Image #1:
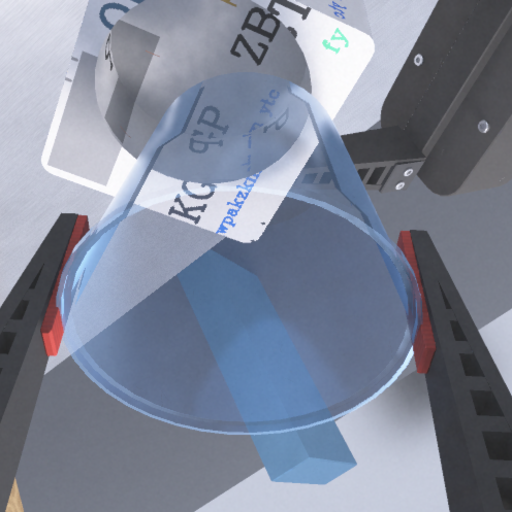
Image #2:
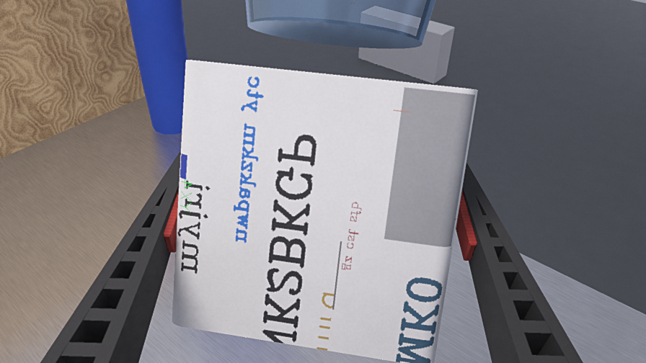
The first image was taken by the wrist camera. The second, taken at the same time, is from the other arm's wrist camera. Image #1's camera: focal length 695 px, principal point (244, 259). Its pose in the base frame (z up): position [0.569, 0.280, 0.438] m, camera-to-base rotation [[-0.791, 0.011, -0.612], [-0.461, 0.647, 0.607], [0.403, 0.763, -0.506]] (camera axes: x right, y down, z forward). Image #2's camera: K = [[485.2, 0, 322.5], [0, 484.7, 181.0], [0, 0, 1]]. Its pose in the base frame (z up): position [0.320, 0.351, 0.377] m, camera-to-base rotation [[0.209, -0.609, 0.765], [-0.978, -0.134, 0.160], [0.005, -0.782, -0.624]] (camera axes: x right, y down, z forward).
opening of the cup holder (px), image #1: (203, 95)
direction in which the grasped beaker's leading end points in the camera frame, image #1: [0.03, -0.67, 0.74]
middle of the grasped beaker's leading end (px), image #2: (334, 36)

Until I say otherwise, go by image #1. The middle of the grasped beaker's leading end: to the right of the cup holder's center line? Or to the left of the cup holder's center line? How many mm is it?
right, 13.4 mm

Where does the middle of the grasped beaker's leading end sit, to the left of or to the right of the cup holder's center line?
right
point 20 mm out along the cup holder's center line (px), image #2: (360, 17)
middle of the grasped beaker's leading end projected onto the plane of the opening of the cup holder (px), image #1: (248, 134)
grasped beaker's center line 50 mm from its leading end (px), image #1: (240, 286)
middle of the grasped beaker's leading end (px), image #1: (247, 157)

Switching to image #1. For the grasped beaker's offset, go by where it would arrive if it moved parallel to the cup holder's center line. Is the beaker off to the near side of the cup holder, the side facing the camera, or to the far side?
far

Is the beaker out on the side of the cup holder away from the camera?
Yes
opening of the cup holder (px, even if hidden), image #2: (353, 81)
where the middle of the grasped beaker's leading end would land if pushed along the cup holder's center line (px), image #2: (330, 77)

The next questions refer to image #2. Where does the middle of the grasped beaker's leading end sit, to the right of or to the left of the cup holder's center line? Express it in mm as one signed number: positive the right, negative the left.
-7.2

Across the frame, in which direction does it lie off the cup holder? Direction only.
left
